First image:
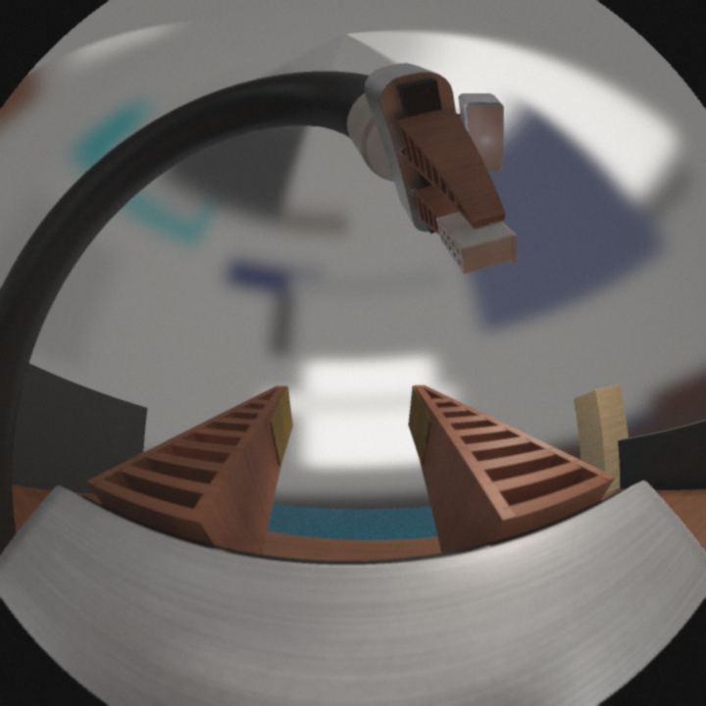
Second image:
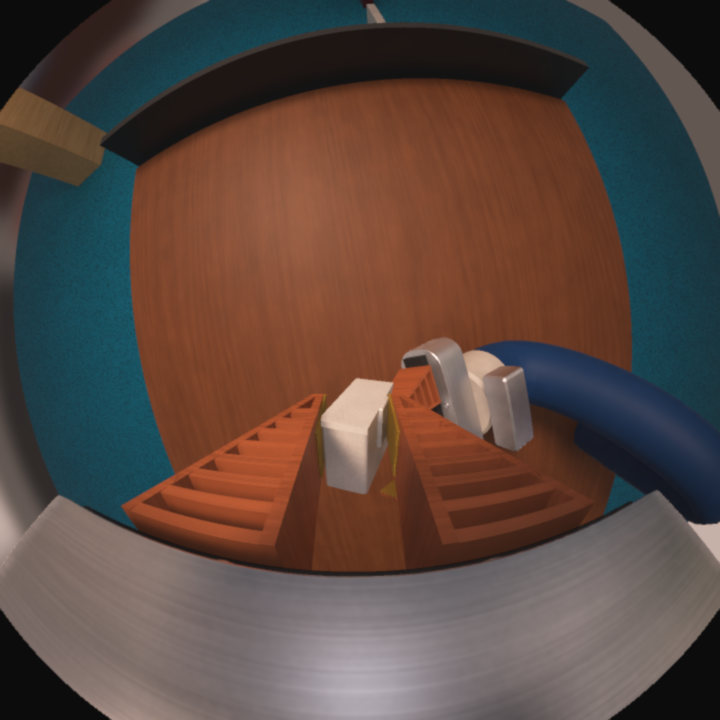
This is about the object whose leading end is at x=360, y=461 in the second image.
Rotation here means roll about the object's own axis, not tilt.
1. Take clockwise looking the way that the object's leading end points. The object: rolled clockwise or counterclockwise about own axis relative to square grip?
Clockwise
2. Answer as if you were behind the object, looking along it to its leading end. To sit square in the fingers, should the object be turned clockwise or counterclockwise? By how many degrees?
19 degrees counterclockwise
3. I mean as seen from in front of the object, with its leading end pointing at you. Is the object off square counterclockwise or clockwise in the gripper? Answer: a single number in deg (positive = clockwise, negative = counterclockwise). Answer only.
-19
